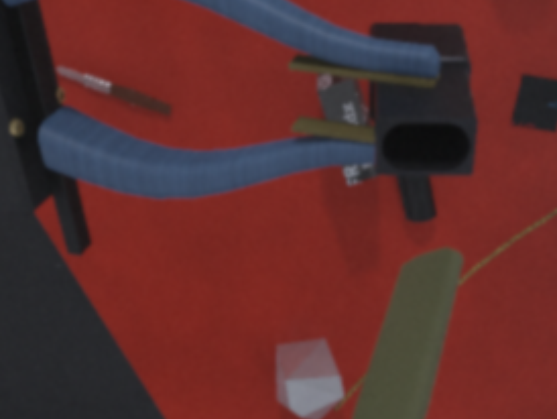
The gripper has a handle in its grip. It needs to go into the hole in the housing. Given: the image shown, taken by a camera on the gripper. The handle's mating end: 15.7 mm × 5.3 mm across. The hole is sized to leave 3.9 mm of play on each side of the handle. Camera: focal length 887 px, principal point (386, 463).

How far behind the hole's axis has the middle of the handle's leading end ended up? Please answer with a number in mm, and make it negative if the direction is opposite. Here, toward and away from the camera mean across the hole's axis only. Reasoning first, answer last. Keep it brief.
Leading end at (434, 256), hole at (425, 147)
Gap along the axis ≈ 43.6 mm
Pushed straight in, it lands at (424, 169)
Its miss has a component of 21.7 px away from the viewer
Scale that way ≈ 3.52 px/mm
Offset = 21.7 / 3.52 = 6.2 mm
Answer: 6.2

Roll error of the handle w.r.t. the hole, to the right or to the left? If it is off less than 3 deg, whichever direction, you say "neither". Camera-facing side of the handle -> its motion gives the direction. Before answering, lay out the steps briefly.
Across its leading end, its midline runs from (416, 261) to (452, 251)
Matched to the hole, that would run from (414, 254) to (453, 259)
So it's rolled about 26° to the left
Answer: left

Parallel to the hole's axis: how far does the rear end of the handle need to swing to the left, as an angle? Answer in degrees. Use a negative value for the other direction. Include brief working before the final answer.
Leading end at (434, 256)
50 mm back along its center line: (395, 391)
If it were straight, that would be at (449, 394)
The difference has a component of 52.8 px to the left
At about 5.08 px/mm, that's 52.8 / 5.08 = 10.4 mm
Its rear end leans asin(10.4 / 50) = 12° that way, so its leading end points to the right
Answer: -12
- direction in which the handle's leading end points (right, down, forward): [0.19, -0.70, 0.69]
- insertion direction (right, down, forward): [-0.02, -0.71, 0.71]
